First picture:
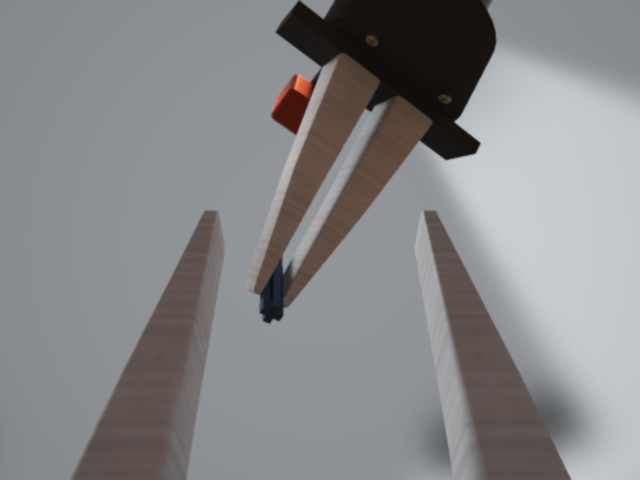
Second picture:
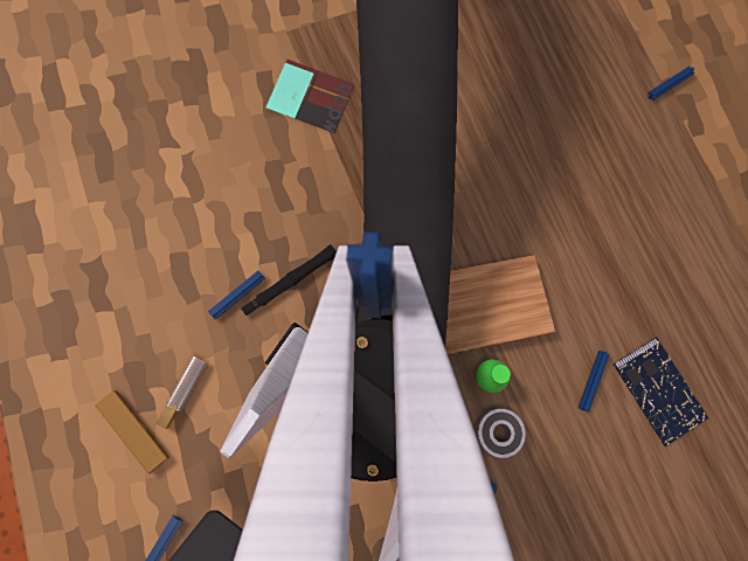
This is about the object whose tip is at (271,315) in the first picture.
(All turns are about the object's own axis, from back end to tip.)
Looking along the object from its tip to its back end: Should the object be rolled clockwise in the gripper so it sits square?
yes
